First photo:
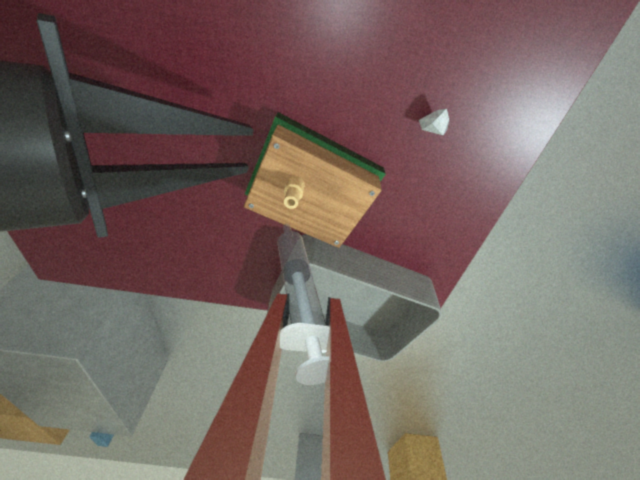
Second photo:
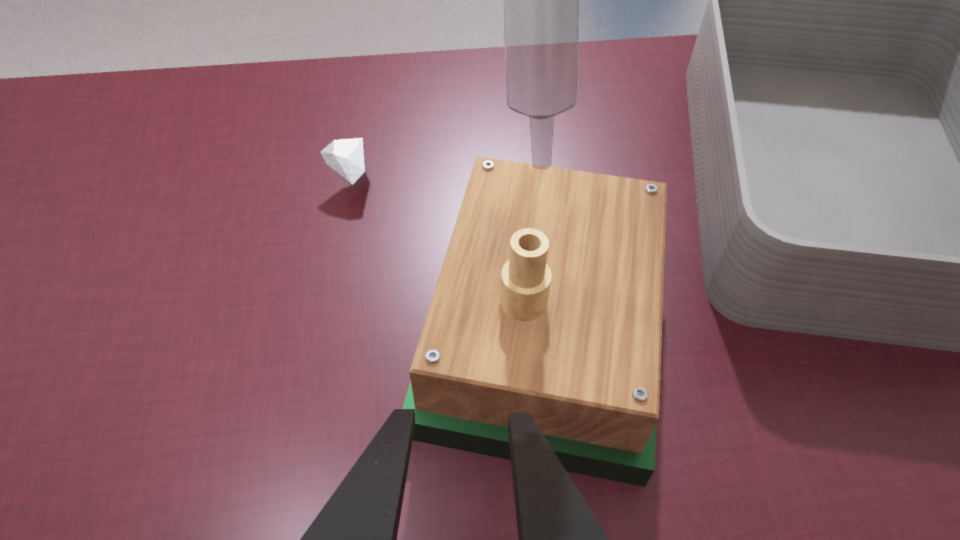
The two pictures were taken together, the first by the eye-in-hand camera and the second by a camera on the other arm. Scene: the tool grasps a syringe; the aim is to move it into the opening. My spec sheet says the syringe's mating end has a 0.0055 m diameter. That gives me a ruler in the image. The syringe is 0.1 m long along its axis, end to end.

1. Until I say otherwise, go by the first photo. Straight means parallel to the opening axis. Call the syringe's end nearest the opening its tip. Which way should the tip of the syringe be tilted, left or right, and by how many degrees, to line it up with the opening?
Right, 15 degrees
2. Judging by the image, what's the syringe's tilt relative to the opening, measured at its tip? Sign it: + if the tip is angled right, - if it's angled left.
-15°
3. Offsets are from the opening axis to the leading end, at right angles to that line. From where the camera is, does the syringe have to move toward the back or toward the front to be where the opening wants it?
front
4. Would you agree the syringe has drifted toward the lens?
No
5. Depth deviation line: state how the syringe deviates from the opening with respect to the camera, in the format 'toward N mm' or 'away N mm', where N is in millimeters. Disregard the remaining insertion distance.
away 1 mm
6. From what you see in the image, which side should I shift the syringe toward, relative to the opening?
The left
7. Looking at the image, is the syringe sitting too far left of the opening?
No
